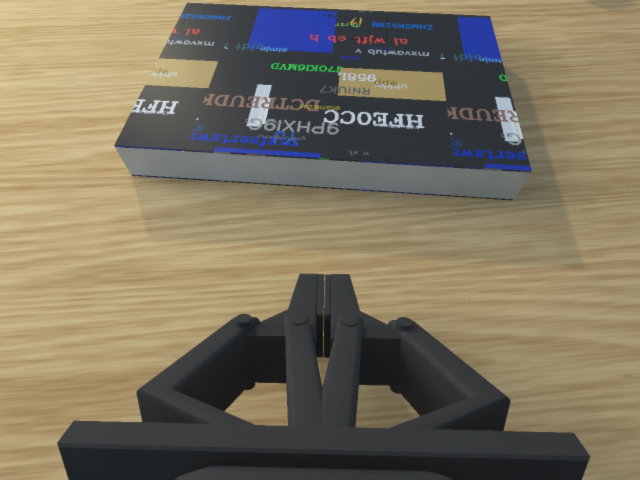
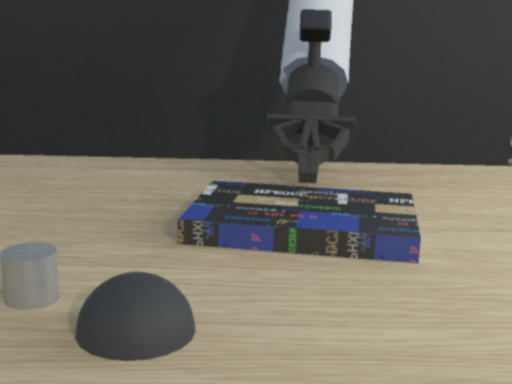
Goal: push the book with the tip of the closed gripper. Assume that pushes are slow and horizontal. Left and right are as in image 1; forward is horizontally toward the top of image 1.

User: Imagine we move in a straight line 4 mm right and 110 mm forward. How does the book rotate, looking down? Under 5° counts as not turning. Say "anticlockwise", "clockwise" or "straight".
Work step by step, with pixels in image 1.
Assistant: The push goes from (324, 293) to (330, 98).
In image 1, it goes mostly up.
The center of mass is at (328, 88). Projected to the push's height, it's at (328, 83).
The push's line passes through the center of mass.
Pushing up, through the center of mass, slides it with almost no turn.
Answer: straight

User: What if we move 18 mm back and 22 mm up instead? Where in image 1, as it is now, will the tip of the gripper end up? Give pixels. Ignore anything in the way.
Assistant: (325, 315)

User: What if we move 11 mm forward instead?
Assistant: (324, 266)

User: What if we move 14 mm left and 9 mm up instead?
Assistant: (285, 281)
